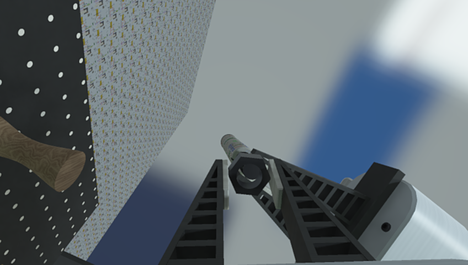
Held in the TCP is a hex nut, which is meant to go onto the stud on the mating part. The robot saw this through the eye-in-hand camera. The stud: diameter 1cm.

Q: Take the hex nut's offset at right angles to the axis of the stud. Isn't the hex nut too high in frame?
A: Yes
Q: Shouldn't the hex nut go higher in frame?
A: No
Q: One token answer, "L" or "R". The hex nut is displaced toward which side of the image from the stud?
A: L
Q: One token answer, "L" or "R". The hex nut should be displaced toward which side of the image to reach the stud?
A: R
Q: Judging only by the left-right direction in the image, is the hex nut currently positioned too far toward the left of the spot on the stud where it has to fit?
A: Yes
